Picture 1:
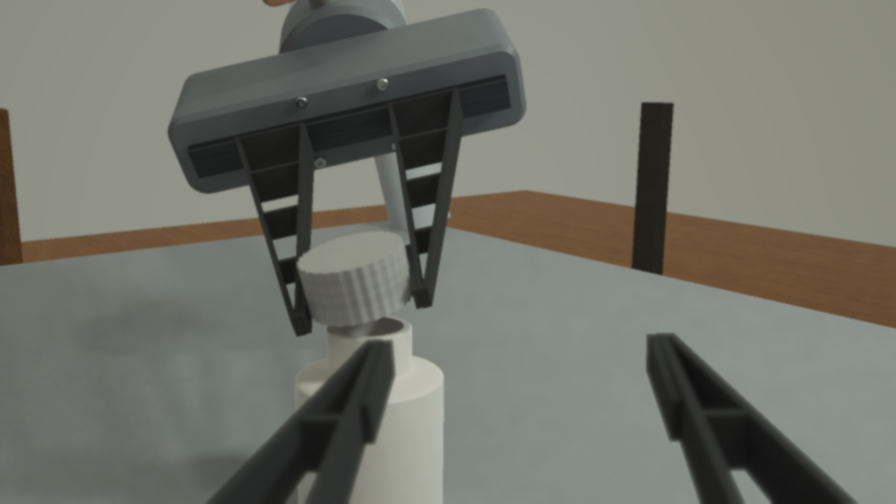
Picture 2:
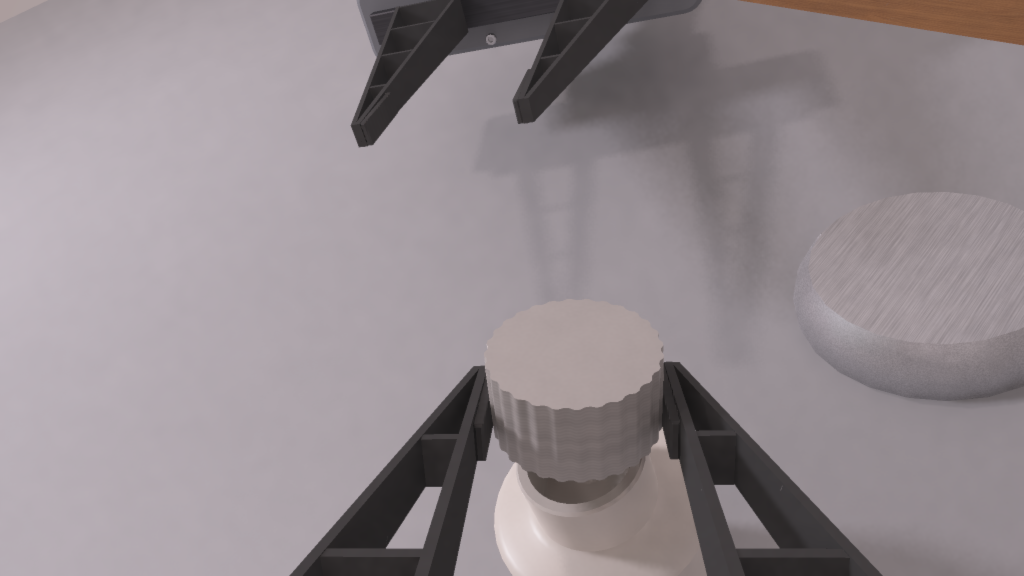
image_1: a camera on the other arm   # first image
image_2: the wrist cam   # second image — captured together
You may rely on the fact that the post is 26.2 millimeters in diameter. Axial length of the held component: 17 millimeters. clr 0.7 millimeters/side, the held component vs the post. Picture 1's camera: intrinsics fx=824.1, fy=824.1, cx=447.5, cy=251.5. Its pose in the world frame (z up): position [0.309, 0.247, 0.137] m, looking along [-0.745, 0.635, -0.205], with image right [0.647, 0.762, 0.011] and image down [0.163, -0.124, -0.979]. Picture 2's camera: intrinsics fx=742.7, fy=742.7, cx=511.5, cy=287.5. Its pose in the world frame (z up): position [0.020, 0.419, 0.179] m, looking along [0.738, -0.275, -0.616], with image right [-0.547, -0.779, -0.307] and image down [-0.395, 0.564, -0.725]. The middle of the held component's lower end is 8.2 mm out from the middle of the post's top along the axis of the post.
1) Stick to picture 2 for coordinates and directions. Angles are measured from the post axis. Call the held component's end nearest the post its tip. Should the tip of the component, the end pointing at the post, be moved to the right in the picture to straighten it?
Yes

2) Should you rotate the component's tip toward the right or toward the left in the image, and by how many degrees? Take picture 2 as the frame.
Toward the right, 14°

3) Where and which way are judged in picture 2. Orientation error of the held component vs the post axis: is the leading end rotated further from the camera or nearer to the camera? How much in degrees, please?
Nearer, 4°

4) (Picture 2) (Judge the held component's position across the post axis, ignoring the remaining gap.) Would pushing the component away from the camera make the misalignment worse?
Yes

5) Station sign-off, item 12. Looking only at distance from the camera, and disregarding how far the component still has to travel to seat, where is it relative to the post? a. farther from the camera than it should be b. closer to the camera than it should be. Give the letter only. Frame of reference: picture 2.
a

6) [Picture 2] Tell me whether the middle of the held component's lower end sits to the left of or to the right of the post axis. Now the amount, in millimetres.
Right, 2.4 mm

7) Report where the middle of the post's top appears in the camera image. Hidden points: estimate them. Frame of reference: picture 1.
x=369, y=325

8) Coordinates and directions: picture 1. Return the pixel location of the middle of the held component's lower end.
x=362, y=302

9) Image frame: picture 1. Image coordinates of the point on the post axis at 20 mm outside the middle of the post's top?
x=368, y=262

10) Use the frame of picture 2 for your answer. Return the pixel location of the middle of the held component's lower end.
x=576, y=418

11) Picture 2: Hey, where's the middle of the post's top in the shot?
x=578, y=455

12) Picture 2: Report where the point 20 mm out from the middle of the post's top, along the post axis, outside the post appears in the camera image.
x=550, y=389

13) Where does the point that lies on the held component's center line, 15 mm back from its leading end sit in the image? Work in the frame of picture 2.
x=573, y=356

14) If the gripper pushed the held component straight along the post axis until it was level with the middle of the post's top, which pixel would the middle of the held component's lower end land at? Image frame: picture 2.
x=587, y=444

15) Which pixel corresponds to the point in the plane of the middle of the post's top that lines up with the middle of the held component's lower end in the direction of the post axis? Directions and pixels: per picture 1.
x=363, y=328
